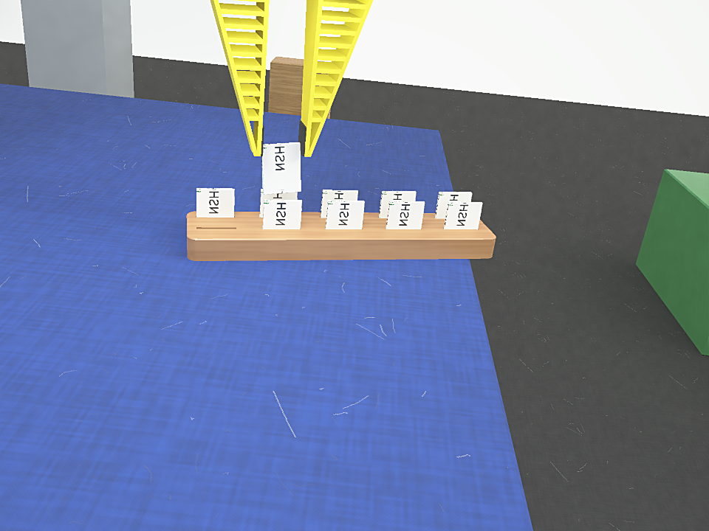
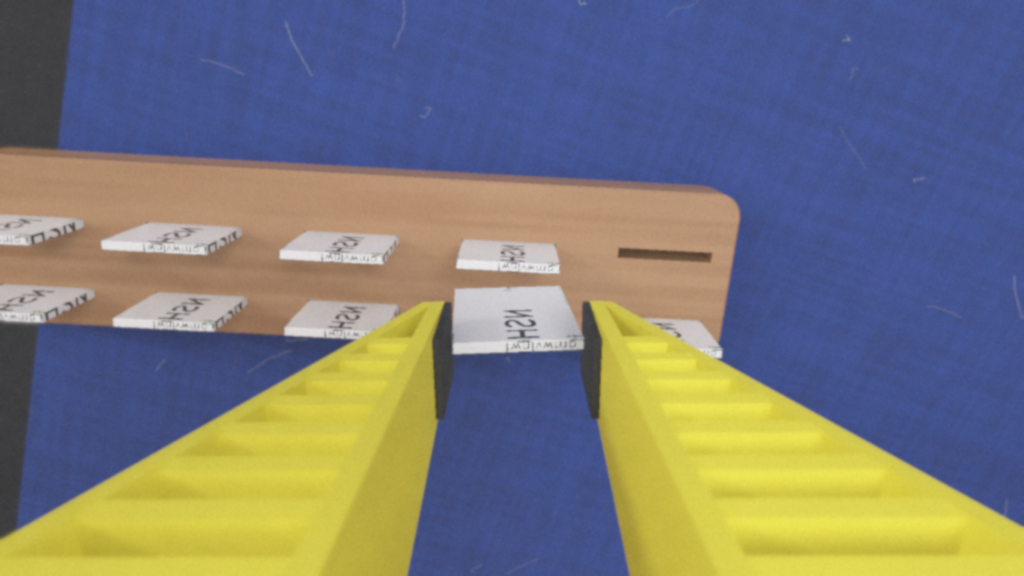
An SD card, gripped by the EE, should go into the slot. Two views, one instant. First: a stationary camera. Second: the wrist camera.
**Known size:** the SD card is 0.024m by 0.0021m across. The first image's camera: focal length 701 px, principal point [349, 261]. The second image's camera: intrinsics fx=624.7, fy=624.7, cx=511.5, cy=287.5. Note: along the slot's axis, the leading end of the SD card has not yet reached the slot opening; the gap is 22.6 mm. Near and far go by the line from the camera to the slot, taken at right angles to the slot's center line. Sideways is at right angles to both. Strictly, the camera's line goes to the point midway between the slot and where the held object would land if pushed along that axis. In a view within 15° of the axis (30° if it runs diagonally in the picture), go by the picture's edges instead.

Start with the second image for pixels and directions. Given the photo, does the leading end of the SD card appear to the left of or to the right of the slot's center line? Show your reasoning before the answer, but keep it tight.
Leading end at [507, 291], slot at [664, 255]
Gap along the axis ≈ 22.6 mm
Pushed straight in, it lands at [508, 265]
Its miss has a component of 148.1 px left
Scale that way ≈ 3.83 px/mm
Offset = 148.1 / 3.83 = 38.7 mm
Answer: left

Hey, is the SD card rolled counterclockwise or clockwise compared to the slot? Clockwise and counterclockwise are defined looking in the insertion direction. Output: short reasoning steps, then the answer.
Across its leading end, its midline runs from [455, 293] to [559, 290]
Matched to the slot, that would run from [455, 290] to [559, 293]
So it's rolled about 4° counterclockwise
Answer: counterclockwise

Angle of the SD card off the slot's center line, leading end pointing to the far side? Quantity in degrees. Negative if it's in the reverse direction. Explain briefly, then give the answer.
If it were straight, the SD card would be seen about 18° from end-on
It's seen about 19° from end-on
Its tail end leans 19 - 18 = 1° to the far side, so its leading end points to the near side
Answer: -1

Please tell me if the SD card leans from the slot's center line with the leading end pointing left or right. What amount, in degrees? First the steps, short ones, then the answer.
Leading end at [507, 291]
30 mm back along its center line: [517, 342]
If it were straight, that would be at [505, 342]
The difference has a component of 10.8 px right
At about 5.37 px/mm, that's 10.8 / 5.37 = 2.0 mm
Its tail end leans asin(2.0 / 30) = 4° that way, so its leading end points left
Answer: left, 4°
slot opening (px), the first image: [216, 228]
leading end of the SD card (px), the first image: [282, 192]
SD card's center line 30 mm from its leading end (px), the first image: [280, 146]
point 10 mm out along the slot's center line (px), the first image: [216, 213]
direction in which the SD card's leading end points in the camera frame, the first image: [-0.02, 0.89, 0.45]
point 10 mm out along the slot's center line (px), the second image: [674, 265]
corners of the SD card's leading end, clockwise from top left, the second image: [455, 288], [559, 285], [559, 294], [455, 297]
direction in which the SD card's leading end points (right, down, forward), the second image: [-0.07, -0.31, 0.95]
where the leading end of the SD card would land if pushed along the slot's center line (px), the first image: [280, 225]
